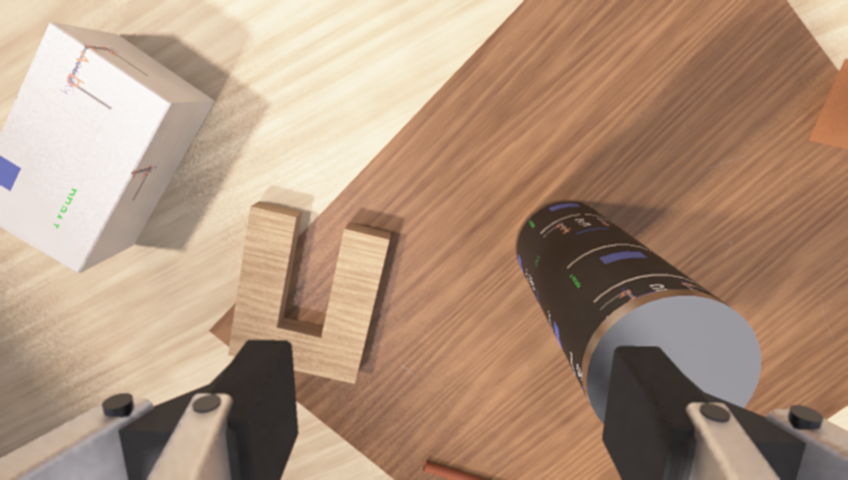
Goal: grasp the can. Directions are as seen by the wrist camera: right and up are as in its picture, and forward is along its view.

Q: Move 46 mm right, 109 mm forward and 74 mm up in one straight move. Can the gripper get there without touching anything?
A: No.
